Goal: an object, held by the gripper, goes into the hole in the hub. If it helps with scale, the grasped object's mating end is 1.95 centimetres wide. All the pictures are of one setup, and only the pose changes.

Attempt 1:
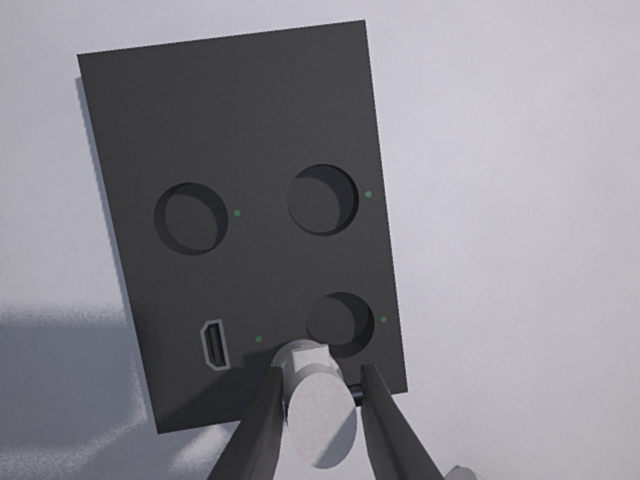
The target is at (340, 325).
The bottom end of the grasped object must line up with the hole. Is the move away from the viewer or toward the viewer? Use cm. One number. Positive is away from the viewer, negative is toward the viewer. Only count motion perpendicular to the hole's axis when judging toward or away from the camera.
-0.91
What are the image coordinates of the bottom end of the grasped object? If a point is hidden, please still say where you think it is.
(301, 370)

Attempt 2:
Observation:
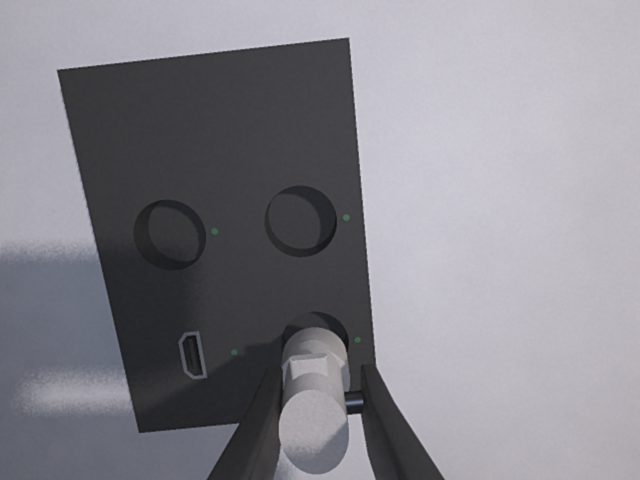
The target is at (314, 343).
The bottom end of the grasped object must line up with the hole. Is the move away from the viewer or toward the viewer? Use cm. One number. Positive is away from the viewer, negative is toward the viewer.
0.00
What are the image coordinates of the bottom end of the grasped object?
(314, 355)

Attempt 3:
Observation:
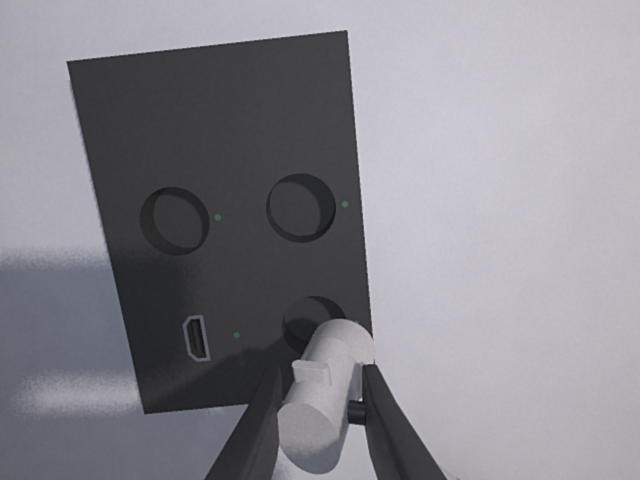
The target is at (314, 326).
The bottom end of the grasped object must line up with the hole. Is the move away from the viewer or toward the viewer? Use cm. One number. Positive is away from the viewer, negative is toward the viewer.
+0.01
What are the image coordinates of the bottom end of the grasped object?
(344, 345)

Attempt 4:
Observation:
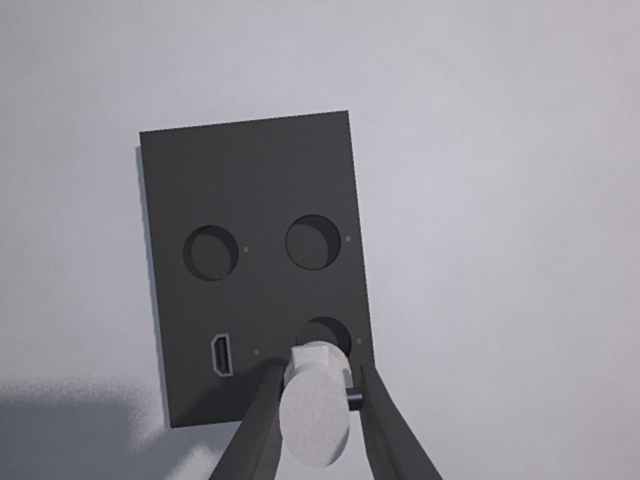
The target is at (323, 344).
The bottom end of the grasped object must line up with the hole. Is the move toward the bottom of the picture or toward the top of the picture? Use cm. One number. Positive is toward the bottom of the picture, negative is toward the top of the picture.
+0.05
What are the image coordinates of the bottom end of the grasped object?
(318, 372)

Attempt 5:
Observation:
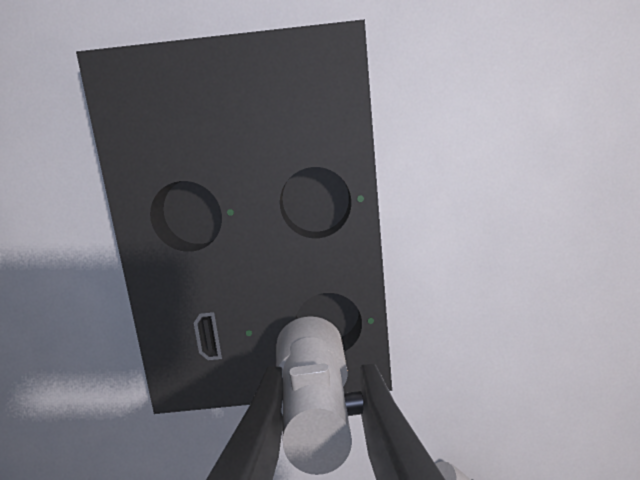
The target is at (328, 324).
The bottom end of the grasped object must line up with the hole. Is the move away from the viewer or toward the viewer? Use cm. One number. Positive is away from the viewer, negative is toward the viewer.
-0.06
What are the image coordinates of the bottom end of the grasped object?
(309, 341)

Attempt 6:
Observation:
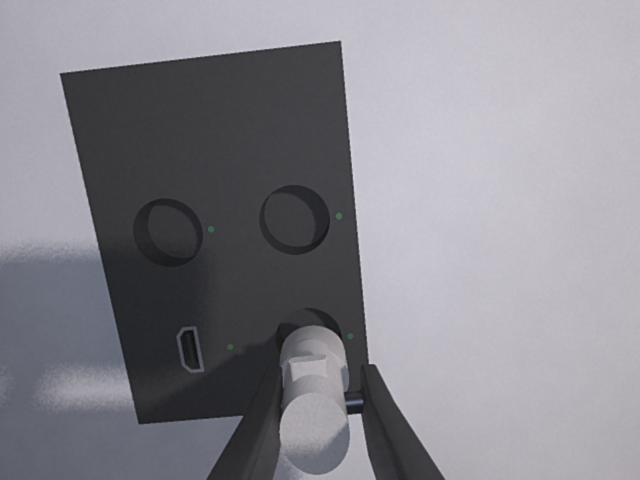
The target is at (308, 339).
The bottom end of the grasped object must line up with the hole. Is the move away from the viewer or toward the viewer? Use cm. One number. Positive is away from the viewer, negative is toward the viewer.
+0.10
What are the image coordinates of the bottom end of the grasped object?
(312, 353)

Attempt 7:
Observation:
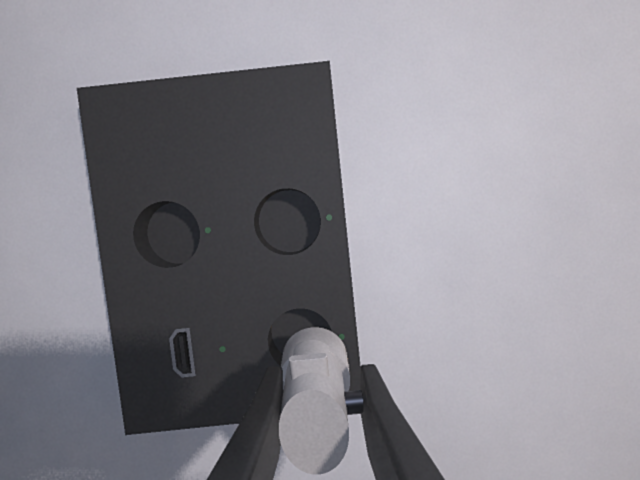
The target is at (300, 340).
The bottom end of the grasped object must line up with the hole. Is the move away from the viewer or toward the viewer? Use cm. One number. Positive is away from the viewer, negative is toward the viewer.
-0.01
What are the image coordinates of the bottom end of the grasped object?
(314, 355)
